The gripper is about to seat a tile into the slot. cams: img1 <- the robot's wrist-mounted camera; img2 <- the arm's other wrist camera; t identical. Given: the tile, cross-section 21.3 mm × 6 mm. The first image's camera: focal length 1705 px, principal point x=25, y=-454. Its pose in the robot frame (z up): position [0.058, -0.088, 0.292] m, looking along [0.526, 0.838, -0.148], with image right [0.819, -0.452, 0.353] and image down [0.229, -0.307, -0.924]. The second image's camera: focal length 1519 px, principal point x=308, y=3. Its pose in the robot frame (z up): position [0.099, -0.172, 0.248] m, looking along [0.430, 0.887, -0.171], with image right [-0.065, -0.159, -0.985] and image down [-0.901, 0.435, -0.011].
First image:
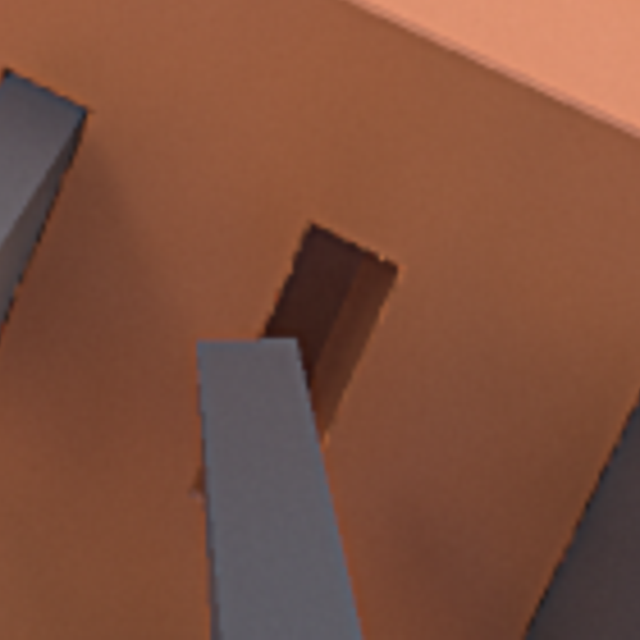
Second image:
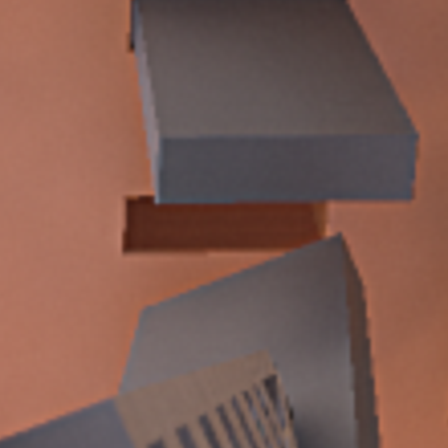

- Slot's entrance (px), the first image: x=294, y=383
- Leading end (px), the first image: x=254, y=517
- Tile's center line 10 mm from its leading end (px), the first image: x=267, y=612
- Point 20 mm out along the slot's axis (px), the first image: x=254, y=565
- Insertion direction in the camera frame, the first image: [0.27, -0.05, 0.96]
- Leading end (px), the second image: x=252, y=296
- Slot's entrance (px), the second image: x=228, y=223
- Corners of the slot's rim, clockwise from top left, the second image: x=127, y=198, x=329, y=195, x=325, y=248, x=125, y=252
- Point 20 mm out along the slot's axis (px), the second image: x=250, y=323
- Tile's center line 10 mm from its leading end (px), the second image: x=249, y=336
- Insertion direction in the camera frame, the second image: [-0.16, -0.34, 0.93]
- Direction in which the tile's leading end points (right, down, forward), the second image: [0.00, -0.18, 0.98]
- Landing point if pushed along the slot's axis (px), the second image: x=236, y=227
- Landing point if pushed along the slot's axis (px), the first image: x=283, y=391

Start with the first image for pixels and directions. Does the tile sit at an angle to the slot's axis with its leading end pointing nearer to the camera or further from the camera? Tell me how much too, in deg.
Further, 8 degrees

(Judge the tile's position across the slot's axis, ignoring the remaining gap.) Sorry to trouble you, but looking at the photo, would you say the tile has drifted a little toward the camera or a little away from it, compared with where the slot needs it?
away

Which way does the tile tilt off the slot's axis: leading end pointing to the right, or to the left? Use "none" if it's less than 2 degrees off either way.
Left

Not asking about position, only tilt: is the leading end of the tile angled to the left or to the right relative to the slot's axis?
Left

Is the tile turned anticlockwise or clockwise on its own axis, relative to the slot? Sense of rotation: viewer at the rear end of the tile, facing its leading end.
Anticlockwise

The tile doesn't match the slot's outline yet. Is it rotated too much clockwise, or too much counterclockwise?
It's rotated too much counterclockwise.
